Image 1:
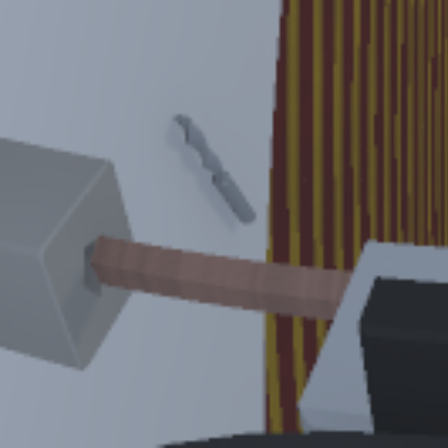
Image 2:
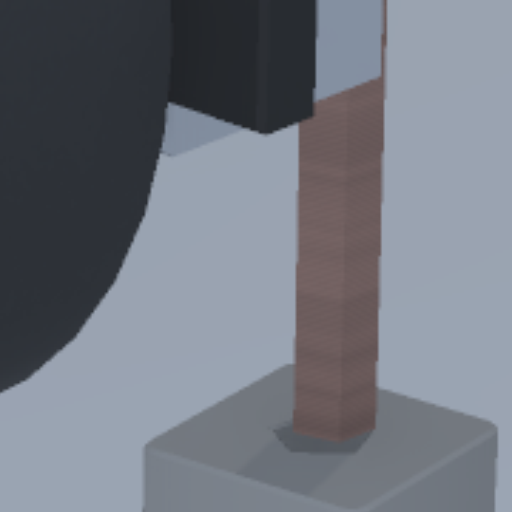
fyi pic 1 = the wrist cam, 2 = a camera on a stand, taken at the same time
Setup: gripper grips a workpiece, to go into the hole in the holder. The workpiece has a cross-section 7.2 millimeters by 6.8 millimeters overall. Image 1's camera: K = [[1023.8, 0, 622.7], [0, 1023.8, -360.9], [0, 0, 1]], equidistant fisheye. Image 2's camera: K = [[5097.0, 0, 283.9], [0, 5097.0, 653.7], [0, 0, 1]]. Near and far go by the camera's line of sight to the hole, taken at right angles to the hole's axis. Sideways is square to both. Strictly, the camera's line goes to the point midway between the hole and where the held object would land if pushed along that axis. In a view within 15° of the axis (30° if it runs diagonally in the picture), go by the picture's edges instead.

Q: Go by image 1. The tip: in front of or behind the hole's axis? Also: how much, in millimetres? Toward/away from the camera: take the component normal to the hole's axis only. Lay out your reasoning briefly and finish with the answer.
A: Image 1: tip at [103, 258], hole at [97, 265]
Image 2: tip at [332, 425], hole at [322, 434]
Let g be the gap along the axis, d the offset away from image 1's camera, and s the offset downward in image 1
s ≈ -1.3 mm
In image 1 it looks 0.7 mm out along the axis: 0.89 g + 0.46 d = 0.7
In image 2 it looks 0.8 mm across the axis (right is positive): 0.98 d + 0.2 s = 0.8
Solving: g = 0.2 mm, d = 1.1 mm
So: 1.1 mm behind
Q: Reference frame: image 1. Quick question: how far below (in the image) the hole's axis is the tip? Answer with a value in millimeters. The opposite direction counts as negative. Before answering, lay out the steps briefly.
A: Tip at [103, 258], hole at [97, 265]
Gap along the axis ≈ 0.2 mm
Pushed straight in, it lands at [101, 257]
Its miss has a component of 8.7 px toward the top of the picture
Scale that way ≈ 6.86 px/mm
Offset = 8.7 / 6.86 = 1.3 mm
So: -1.3
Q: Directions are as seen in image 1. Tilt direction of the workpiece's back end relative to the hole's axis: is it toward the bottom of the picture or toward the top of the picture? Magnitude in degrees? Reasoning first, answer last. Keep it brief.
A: Tip at [103, 258]
30 mm back along its center line: [308, 290]
If it were straight, that would be at [308, 294]
The difference has a component of 3.9 px toward the top of the picture
At about 7.23 px/mm, that's 3.9 / 7.23 = 0.5 mm
Its back end leans asin(0.5 / 30) = 1° that way, so its tip points toward the bottom of the picture
So: 1° up
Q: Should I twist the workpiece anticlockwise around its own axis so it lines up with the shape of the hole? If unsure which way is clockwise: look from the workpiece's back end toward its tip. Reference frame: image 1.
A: yes
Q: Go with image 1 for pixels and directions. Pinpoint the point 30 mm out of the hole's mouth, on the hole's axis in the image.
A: [303, 302]
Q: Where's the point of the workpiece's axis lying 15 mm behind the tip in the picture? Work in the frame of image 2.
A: [336, 262]
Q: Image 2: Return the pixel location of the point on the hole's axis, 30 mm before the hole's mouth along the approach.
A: [332, 105]
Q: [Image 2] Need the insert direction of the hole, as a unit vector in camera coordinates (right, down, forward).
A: [-0.02, 0.89, 0.45]
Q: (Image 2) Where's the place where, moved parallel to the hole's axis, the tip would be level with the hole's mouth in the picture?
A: [332, 427]
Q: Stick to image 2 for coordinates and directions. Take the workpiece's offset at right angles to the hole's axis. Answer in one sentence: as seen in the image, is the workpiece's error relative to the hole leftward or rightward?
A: Its error is rightward.
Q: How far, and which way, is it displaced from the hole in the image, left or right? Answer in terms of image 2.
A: 0.8 mm right
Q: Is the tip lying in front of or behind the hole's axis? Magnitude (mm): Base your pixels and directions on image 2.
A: 1.5 mm behind
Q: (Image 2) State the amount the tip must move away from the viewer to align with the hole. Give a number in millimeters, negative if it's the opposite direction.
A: -1.5
